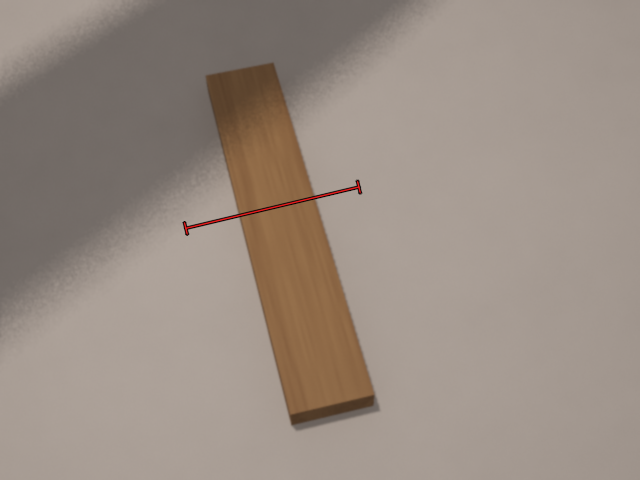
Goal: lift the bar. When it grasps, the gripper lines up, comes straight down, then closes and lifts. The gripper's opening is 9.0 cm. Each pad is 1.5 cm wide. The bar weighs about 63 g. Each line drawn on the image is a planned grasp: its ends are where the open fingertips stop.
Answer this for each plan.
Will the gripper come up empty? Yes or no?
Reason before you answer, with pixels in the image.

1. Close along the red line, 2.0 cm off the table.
Open fingertips: (185, 228) and (358, 187)
Way in: clear.
Between the pads: nothing. They close 0.8 cm short of it.
Answer: Yes
